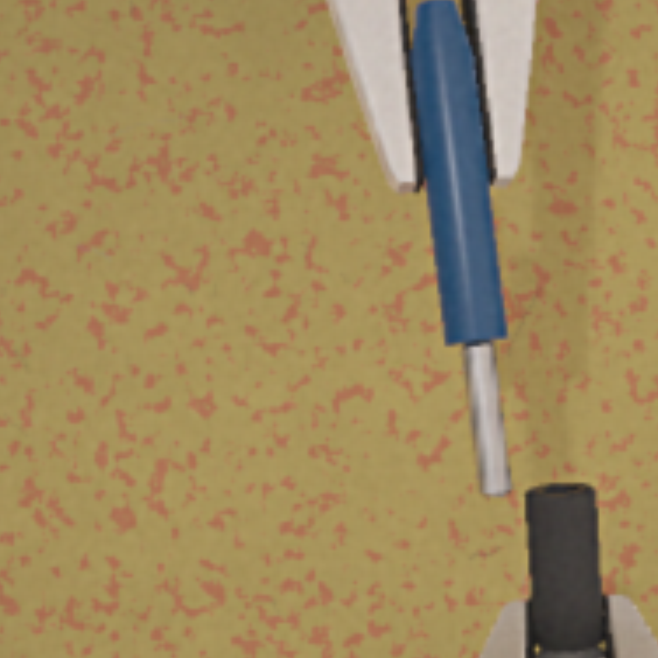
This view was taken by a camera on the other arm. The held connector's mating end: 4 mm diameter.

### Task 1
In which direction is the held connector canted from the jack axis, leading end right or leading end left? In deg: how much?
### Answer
4° right
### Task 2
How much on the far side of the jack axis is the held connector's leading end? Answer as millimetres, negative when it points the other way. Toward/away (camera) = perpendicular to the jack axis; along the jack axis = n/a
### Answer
-2.9
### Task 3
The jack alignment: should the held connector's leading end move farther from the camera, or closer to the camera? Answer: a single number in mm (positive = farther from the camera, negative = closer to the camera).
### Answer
2.9
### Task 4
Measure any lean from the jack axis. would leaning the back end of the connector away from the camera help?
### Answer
no
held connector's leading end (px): x=496, y=496
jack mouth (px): x=560, y=489
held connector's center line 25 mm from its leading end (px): x=469, y=282
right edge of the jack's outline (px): x=578, y=488
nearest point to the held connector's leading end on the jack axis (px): x=560, y=486
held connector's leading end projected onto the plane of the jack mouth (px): x=496, y=498
